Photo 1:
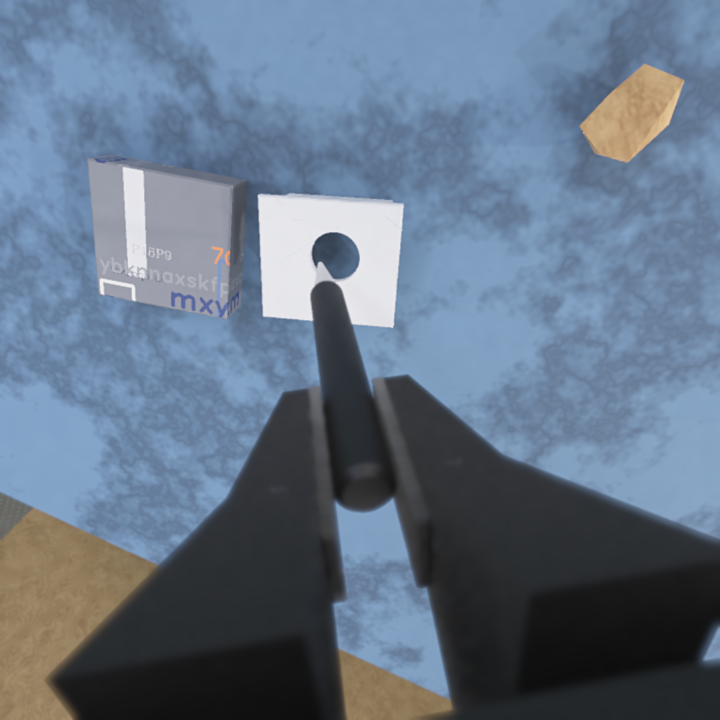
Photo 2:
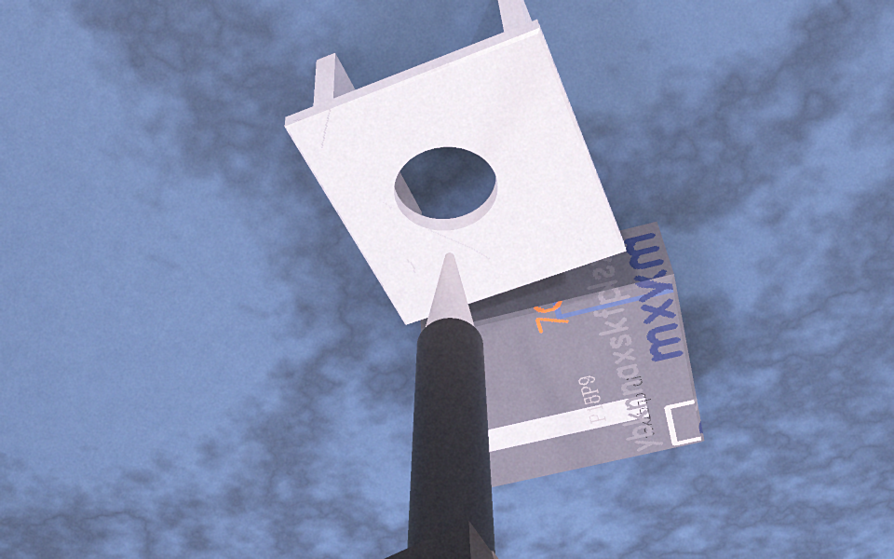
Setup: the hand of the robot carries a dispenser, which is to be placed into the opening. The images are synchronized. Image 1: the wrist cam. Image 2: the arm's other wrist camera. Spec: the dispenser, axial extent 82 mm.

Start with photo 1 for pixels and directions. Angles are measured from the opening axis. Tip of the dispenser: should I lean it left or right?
Right.
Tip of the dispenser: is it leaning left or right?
Left.
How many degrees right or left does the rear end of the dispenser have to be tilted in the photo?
14° left.
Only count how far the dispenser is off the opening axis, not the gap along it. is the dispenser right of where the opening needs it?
no
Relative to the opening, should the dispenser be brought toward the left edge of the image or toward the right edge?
It should be brought toward the right edge.
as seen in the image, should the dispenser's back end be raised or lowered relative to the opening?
it should be raised.
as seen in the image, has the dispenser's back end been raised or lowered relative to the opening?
it's been lowered.
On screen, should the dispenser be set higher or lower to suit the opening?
lower
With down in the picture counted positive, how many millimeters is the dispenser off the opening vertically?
-1.1 mm
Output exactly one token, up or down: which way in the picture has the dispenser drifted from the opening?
up
